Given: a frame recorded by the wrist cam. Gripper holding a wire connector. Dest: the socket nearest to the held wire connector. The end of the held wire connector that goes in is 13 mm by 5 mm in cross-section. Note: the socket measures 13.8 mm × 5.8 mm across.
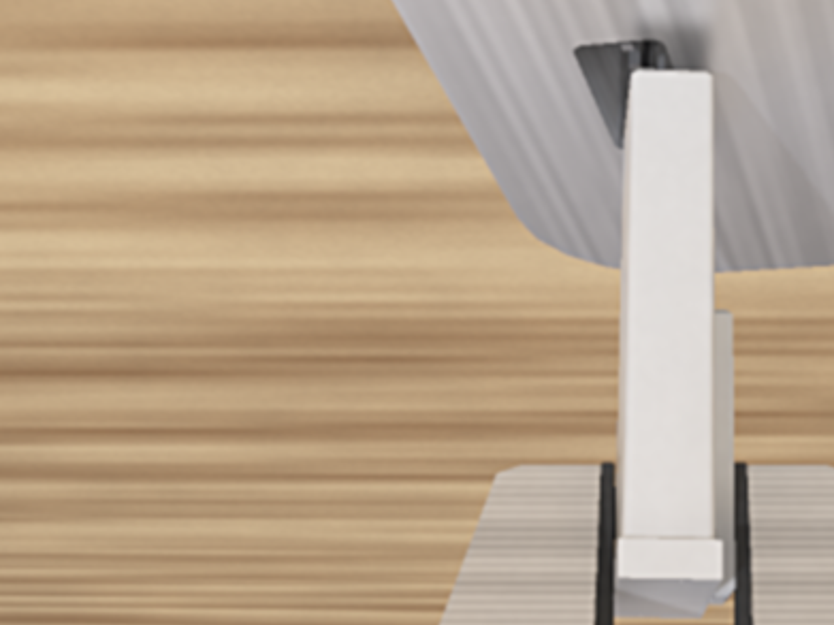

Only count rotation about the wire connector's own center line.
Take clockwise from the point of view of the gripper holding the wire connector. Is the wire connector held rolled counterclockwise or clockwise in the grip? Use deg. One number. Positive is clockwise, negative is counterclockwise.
4
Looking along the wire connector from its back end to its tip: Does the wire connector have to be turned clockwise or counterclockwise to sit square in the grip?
counterclockwise
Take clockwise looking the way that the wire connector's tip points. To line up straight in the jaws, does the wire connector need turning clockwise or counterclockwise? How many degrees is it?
counterclockwise, 4 degrees
